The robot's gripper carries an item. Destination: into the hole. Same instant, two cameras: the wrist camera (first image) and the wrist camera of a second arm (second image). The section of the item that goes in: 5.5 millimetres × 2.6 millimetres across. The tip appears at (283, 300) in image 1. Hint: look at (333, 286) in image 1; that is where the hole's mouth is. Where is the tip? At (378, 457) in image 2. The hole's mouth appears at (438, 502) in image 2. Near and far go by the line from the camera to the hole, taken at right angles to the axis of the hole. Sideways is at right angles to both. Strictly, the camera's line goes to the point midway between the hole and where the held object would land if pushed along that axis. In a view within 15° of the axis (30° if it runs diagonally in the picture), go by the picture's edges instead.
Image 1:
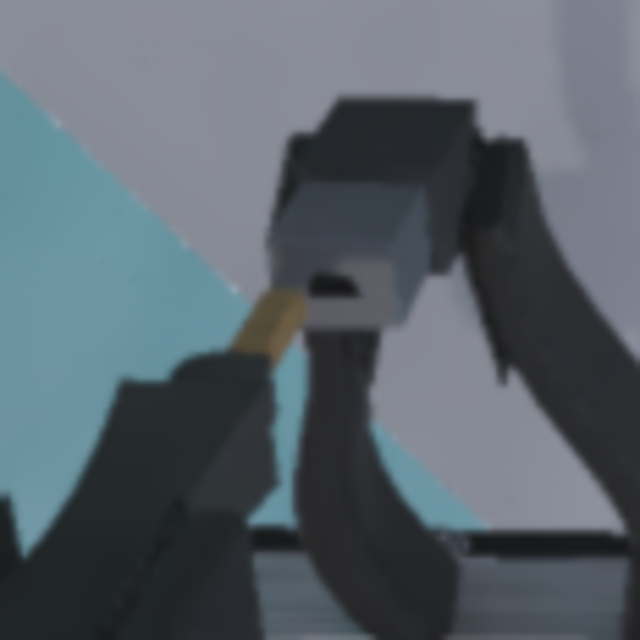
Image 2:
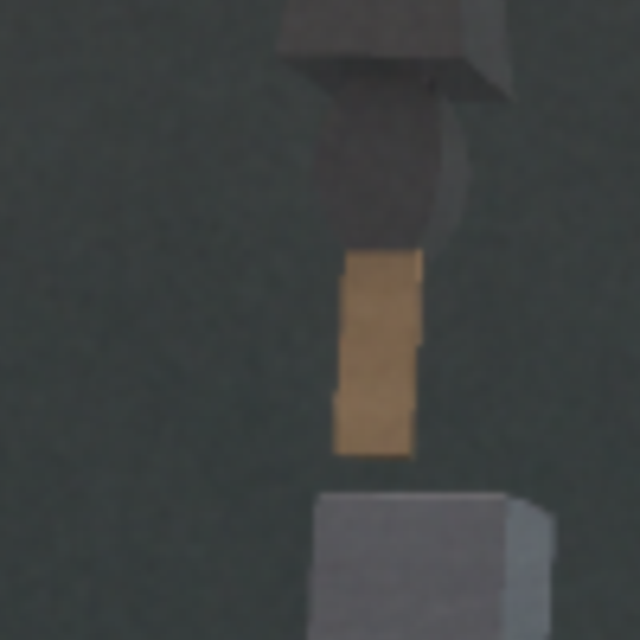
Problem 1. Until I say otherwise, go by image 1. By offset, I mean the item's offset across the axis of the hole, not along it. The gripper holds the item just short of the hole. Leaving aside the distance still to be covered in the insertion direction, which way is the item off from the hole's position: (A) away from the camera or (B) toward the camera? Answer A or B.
A

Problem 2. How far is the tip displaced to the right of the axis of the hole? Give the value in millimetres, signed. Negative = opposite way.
-3.6

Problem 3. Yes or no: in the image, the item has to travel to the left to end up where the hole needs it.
No
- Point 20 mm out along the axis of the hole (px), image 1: (282, 372)
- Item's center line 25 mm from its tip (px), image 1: (212, 414)
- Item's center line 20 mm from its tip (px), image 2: (392, 191)
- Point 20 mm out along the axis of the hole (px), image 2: (451, 236)
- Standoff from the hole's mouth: 3.3 mm
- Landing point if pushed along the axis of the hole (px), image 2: (376, 501)
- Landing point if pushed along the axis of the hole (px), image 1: (291, 287)

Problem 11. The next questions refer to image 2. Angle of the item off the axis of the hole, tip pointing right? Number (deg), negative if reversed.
0
